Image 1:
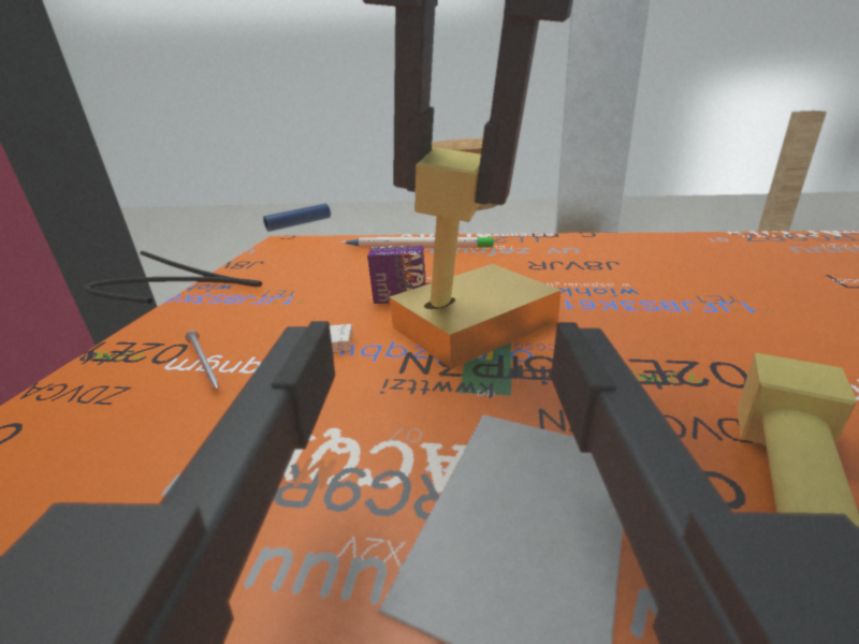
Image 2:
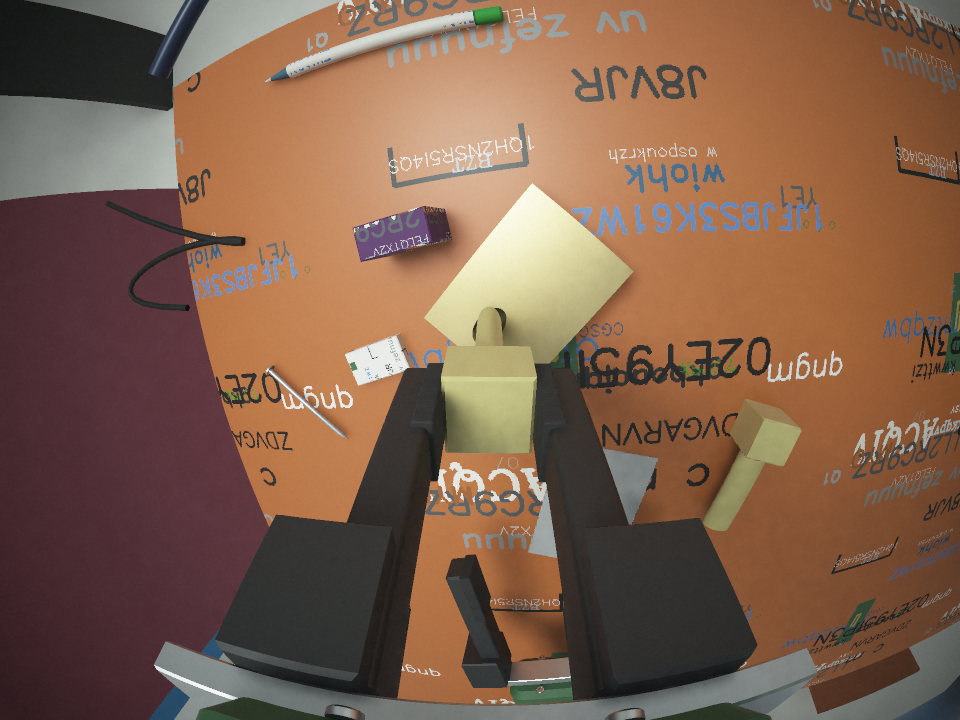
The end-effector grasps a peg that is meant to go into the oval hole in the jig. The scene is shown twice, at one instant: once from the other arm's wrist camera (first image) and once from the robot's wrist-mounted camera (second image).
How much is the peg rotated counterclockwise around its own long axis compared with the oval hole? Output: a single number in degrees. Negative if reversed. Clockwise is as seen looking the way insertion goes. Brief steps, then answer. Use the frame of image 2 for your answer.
Across its tip, its midline runs from [477, 326] to [501, 326]
Matched to the oval hole, that would run from [479, 319] to [498, 333]
So it's rolled about 38° counterclockwise
Answer: 38
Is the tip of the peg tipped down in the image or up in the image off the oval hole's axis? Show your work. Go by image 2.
Tip at [489, 326]
50 mm back along its center line: [489, 375]
If it were straight, that would be at [466, 358]
The difference has a component of 16.5 px down in the image
At about 2.67 px/mm, that's 16.5 / 2.67 = 6.2 mm
Its rear end leans asin(6.2 / 50) = 7° that way, so its tip points up in the image
Answer: Up
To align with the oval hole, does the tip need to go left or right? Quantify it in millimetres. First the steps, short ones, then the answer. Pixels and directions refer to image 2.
Tip at [489, 326], oval hole at [489, 326]
Gap along the axis ≈ 3.1 mm
Pushed straight in, it lands at [490, 324]
Its miss has a component of 1.1 px right
Scale that way ≈ 2.09 px/mm
Offset = 1.1 / 2.09 = 0.5 mm
Answer: Left, 0.5 mm
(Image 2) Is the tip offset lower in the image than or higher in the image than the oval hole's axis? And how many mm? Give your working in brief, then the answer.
Tip at [489, 326], oval hole at [489, 326]
Gap along the axis ≈ 3.1 mm
Pushed straight in, it lands at [490, 324]
Its miss has a component of 1.4 px up in the image
Scale that way ≈ 2.06 px/mm
Offset = 1.4 / 2.06 = 0.7 mm
Answer: Higher, 0.7 mm
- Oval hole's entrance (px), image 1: [439, 302]
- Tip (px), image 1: [440, 297]
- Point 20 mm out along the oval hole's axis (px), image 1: [438, 270]
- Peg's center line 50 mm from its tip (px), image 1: [448, 215]
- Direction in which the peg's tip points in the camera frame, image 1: [-0.07, 0.80, 0.60]
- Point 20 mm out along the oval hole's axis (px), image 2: [481, 337]
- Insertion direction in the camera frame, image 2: [0.18, -0.30, 0.93]
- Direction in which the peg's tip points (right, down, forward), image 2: [0.02, -0.42, 0.91]
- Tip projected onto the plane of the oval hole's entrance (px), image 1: [441, 302]
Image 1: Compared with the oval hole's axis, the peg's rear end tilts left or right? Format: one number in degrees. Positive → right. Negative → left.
7
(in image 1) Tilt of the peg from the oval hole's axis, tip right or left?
Left
